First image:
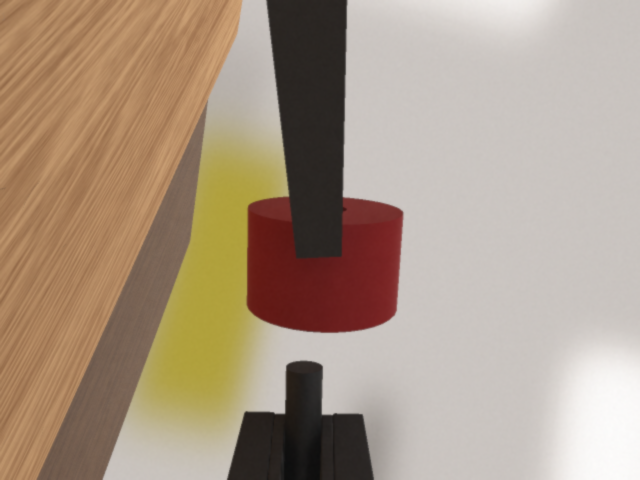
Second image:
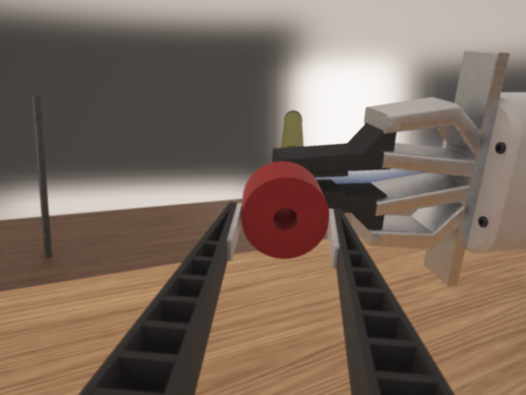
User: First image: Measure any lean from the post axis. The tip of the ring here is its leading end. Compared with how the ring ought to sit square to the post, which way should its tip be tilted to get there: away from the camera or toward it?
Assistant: Toward it

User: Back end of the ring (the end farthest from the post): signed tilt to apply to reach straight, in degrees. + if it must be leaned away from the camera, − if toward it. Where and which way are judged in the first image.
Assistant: 6°

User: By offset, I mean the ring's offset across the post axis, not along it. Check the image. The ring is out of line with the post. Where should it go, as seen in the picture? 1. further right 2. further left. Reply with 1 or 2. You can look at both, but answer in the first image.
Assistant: 2

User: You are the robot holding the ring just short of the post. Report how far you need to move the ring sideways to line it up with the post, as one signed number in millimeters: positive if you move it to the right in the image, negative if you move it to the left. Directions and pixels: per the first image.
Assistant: -3.0 mm

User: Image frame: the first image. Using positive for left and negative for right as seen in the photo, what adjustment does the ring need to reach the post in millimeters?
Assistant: +3.0 mm

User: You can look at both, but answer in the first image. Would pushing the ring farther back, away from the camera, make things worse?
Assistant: Yes

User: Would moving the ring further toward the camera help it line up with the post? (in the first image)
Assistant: Yes

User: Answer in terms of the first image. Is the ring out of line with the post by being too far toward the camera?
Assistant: No
